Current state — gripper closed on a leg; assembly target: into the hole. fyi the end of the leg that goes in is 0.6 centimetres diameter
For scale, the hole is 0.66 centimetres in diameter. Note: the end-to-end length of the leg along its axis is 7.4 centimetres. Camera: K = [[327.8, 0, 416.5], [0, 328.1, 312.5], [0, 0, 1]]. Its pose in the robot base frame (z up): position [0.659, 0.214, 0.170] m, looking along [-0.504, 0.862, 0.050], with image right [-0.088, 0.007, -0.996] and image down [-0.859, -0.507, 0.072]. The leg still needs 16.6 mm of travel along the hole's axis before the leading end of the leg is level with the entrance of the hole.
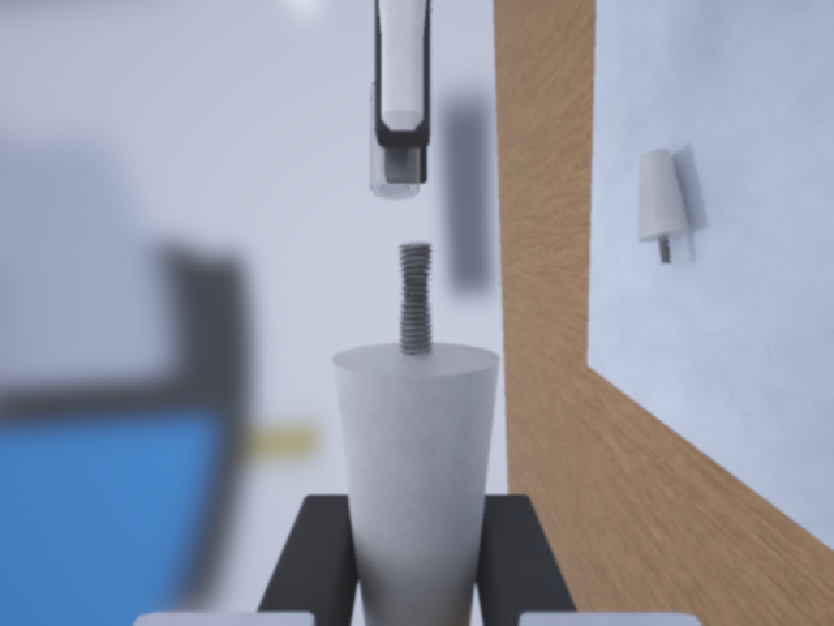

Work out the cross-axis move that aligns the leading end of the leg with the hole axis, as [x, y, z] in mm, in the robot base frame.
[-9.9, 16.7, 5.8]
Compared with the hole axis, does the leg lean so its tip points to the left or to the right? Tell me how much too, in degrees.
left, 0.5°
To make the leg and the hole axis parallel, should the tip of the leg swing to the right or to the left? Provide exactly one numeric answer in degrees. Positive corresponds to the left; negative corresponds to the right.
-0.5
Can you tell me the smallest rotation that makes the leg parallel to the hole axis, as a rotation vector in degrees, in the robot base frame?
[0, 0, 5]
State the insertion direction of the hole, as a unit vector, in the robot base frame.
[0.85, 0.53, -0.07]
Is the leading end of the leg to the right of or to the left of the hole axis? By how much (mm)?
right, 4.0 mm
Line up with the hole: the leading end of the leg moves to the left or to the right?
left
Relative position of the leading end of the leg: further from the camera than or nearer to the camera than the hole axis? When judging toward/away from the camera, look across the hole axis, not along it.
nearer
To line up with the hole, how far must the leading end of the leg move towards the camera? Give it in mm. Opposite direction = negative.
-19.9
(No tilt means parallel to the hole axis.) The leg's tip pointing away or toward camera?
toward
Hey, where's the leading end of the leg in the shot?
(415, 243)
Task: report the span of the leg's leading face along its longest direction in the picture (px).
35 px
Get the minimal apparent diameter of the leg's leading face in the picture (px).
5 px
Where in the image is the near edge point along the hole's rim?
(394, 185)
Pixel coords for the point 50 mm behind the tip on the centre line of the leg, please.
(417, 529)
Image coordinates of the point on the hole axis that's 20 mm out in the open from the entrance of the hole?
(394, 279)
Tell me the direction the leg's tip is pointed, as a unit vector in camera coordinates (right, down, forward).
[-0.01, -1.00, -0.07]
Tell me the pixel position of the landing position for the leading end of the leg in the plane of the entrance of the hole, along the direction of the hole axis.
(415, 145)
